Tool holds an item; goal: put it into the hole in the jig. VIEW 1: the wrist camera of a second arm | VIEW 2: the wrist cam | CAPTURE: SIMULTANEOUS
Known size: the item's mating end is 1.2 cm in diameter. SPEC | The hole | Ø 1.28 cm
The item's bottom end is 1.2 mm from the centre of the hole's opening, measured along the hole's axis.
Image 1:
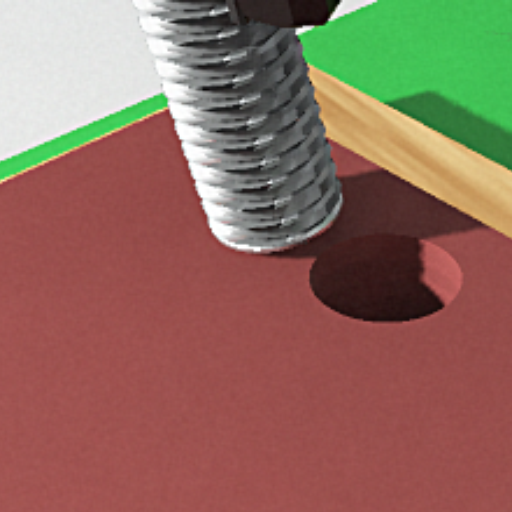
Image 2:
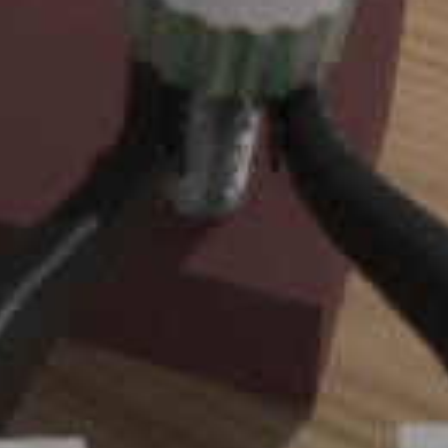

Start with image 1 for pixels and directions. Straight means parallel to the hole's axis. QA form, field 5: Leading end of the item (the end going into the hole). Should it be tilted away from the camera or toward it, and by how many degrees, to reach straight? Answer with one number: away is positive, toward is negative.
-2°

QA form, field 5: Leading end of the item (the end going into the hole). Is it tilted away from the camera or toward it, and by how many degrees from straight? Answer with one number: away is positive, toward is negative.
2°

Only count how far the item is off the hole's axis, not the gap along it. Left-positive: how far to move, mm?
-8.8 mm

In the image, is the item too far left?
Yes

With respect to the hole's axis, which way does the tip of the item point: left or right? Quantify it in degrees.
11° right

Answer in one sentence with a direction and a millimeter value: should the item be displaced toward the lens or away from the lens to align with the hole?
It should be displaced 7.9 mm toward the lens.

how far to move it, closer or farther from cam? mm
closer, 7.9 mm
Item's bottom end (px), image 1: (278, 214)
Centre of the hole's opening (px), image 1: (385, 276)
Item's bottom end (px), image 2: (203, 186)
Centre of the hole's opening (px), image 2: (126, 178)
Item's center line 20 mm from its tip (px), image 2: (218, 98)
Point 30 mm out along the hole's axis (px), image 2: (104, 62)
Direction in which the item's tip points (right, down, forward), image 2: [-0.11, 0.70, 0.71]
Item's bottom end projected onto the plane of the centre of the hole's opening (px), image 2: (203, 190)
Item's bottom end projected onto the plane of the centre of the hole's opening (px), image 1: (278, 225)

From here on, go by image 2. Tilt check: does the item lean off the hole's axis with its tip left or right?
Left

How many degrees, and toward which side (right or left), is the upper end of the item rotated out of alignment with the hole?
9° to the right
